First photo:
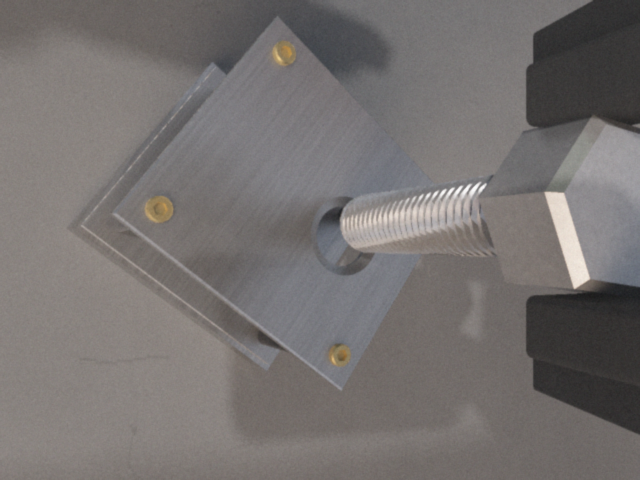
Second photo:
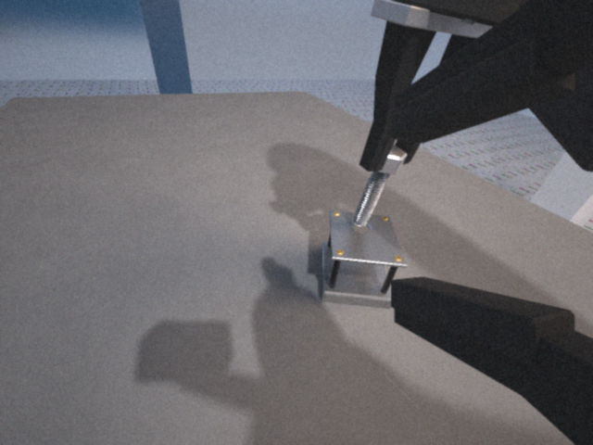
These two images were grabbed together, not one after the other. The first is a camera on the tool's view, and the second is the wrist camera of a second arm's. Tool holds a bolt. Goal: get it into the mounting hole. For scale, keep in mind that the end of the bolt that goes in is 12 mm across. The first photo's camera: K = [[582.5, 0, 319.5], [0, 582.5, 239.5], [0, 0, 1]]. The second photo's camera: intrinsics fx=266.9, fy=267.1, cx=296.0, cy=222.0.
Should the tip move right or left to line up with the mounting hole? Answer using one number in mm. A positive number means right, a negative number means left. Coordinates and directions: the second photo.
3.2
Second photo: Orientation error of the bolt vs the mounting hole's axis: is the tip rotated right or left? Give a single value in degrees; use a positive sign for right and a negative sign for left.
-7.2
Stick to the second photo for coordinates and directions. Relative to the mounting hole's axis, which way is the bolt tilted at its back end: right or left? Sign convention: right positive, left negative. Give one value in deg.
7.2
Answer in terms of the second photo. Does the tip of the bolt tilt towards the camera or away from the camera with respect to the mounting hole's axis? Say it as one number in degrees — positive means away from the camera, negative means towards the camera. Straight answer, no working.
3.1
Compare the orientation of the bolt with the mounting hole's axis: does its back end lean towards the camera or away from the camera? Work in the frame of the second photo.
towards
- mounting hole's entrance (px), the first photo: [345, 235]
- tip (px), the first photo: [365, 223]
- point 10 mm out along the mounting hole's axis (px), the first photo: [373, 234]
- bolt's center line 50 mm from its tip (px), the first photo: [543, 213]
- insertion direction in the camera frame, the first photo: [-0.50, 0.03, 0.86]
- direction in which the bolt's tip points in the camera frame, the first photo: [-0.38, 0.00, 0.92]
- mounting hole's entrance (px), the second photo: [361, 226]
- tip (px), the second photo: [359, 221]
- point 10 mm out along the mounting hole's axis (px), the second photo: [364, 216]
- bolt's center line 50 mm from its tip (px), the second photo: [383, 167]
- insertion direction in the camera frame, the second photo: [-0.07, 0.80, 0.60]
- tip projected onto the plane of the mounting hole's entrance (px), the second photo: [357, 225]
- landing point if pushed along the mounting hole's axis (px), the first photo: [353, 224]
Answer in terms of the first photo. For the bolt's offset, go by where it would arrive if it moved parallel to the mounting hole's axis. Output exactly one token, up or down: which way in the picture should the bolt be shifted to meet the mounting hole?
down
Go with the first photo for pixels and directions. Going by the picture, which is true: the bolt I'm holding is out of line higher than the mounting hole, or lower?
higher
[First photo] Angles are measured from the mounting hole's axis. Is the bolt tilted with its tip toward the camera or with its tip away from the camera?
It's tilted 7.8° with its tip away from the camera.
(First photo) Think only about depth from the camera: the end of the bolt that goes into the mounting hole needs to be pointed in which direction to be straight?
Toward the camera
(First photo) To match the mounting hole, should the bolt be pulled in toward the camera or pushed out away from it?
Pulled in
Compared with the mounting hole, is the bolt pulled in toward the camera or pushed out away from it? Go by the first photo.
Pushed out
